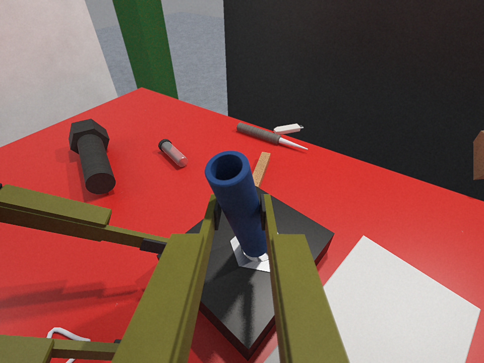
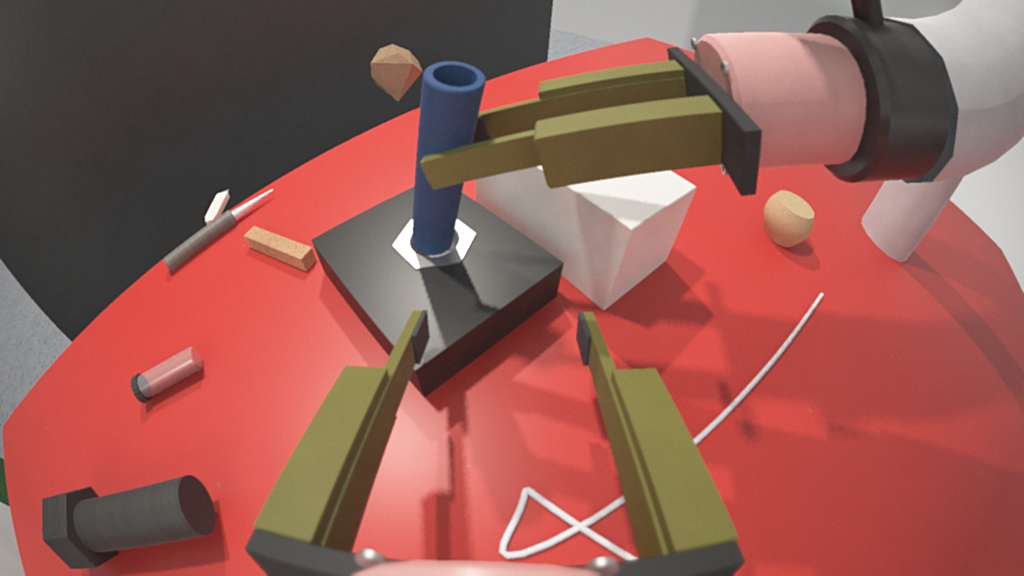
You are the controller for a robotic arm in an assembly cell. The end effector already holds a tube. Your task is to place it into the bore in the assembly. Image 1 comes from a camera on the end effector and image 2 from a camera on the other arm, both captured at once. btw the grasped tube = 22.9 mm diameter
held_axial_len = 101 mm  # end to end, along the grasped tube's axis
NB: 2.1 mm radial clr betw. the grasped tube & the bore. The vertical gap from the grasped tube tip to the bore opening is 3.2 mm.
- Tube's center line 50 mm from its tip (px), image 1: [244, 215]
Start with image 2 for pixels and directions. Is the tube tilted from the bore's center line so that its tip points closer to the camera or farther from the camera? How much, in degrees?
Farther, 14°
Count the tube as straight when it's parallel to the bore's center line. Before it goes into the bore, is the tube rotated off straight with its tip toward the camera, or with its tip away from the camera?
It's rotated with its tip away from the camera.
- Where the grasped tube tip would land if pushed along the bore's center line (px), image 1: [255, 245]
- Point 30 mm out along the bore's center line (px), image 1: [260, 223]
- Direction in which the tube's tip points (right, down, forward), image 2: [-0.23, 0.48, 0.85]
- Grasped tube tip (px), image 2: [432, 238]
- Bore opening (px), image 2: [434, 239]
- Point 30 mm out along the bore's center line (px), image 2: [429, 195]
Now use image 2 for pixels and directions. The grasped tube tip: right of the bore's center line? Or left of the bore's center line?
Left
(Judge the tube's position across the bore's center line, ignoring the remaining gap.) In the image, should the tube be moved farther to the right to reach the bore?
Yes
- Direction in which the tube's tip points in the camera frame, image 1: [0.17, 0.58, 0.80]
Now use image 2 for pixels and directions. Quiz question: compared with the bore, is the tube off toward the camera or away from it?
Toward it
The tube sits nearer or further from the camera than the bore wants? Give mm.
Nearer, 2.5 mm.
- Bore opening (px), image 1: [258, 245]
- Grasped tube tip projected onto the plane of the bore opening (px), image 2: [433, 242]
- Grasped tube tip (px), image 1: [255, 243]
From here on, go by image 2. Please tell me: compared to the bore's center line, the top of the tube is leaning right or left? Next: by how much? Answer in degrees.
Right, 8°
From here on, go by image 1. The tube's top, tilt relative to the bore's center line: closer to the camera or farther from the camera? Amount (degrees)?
Closer, 13°
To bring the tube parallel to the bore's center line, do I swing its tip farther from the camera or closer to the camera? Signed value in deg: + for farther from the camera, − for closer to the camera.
-13
